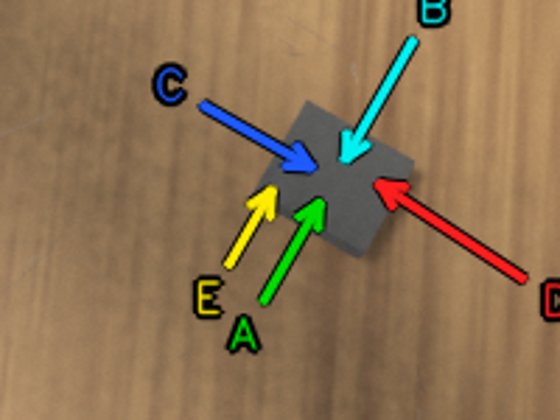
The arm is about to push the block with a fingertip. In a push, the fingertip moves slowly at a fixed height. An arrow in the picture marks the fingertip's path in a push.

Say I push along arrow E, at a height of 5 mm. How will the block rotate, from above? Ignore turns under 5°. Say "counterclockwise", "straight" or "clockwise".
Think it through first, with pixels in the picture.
The push goes from (228, 264) to (271, 190).
In the picture, it goes mostly up.
The center of mass is at (332, 180).
The push's line passes left of the center of mass.
Pushing up, left of the center of mass, turns it clockwise.
Answer: clockwise
